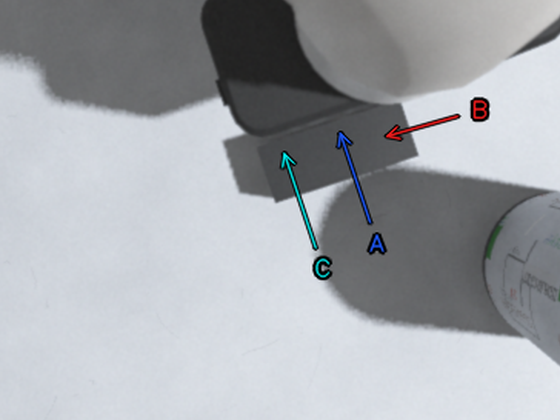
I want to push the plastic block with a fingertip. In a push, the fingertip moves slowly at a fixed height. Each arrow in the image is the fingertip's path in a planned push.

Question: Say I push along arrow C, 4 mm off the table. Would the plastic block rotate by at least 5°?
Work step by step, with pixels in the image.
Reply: The push goes from (315, 248) to (284, 153).
In the image, it goes mostly up.
The center of mass is at (336, 151).
The push's line passes left of the center of mass.
Pushing up, left of the center of mass, turns it clockwise.
Answer: Yes
